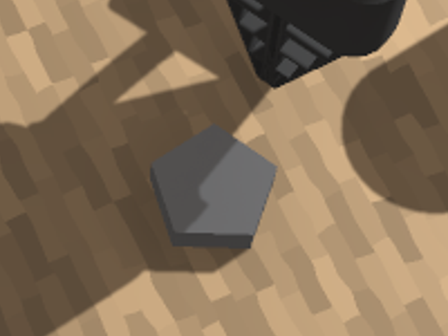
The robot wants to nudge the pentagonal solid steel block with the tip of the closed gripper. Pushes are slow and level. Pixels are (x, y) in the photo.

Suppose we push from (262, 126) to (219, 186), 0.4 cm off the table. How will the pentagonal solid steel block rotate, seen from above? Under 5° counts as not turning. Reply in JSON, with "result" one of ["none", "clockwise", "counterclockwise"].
{"result": "none"}
